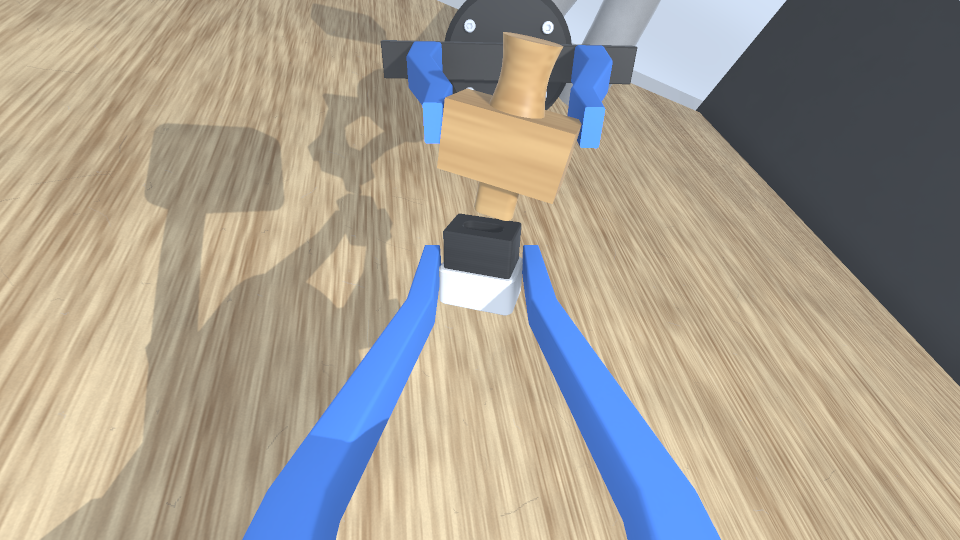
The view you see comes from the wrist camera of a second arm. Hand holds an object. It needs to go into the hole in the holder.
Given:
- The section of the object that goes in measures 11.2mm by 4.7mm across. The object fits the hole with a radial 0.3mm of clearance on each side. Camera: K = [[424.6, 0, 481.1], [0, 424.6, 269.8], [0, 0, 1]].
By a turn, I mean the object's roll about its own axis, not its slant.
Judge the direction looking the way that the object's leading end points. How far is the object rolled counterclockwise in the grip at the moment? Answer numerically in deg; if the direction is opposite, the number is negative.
-16

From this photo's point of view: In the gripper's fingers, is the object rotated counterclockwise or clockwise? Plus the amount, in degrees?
16 deg clockwise
